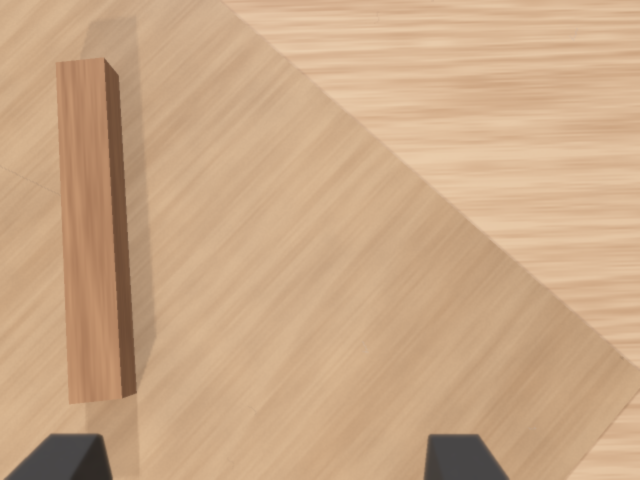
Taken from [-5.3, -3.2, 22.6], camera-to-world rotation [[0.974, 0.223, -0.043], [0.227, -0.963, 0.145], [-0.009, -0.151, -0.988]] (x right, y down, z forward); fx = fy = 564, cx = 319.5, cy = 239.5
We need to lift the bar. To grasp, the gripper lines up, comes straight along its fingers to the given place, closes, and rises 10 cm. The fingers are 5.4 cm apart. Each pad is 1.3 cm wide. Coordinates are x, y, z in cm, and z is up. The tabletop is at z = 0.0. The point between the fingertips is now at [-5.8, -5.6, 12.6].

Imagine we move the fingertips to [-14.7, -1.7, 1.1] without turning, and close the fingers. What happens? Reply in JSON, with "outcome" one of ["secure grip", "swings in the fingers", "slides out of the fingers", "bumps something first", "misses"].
{"outcome": "secure grip"}

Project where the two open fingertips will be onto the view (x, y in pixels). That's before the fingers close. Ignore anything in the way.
[29, 232] and [167, 232]

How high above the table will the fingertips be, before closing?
1.1 cm
